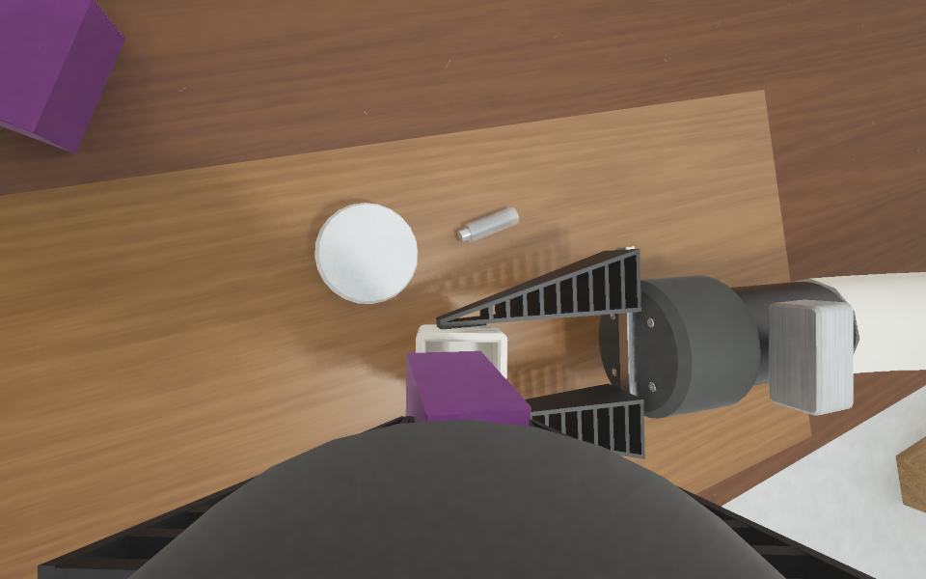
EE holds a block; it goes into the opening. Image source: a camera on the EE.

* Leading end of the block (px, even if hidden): (443, 387)
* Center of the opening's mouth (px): (461, 378)
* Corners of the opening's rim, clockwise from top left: (425, 341), (498, 342), (496, 414), (423, 414)
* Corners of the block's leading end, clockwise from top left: (407, 353), (479, 351), (476, 418), (406, 423)
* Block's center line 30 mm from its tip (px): (457, 417)
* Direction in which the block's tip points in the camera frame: [-0.22, -0.15, 0.96]

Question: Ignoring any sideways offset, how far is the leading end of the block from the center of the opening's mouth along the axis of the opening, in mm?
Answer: Unclear when looking along the axis: about 0 to 18 mm. A side view would settle it.
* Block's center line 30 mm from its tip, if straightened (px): (444, 409)
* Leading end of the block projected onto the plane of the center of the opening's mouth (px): (442, 381)

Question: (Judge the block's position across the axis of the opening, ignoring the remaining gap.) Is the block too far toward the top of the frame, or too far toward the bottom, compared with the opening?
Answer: Too far toward the bottom

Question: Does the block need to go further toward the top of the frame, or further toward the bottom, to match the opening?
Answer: Further toward the top

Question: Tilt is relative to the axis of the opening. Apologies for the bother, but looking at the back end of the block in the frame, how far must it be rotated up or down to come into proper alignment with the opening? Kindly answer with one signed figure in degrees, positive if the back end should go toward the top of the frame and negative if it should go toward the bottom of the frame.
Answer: +6°

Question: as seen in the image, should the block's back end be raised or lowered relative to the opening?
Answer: it should be raised.

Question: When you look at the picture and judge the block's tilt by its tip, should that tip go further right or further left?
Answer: The tip should go further right.

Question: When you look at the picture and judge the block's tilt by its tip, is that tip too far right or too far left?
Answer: The tip is too far left.

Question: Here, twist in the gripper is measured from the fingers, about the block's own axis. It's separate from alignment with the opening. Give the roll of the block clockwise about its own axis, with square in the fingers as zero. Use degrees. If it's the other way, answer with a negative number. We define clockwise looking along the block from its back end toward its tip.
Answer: 1
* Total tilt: 11°
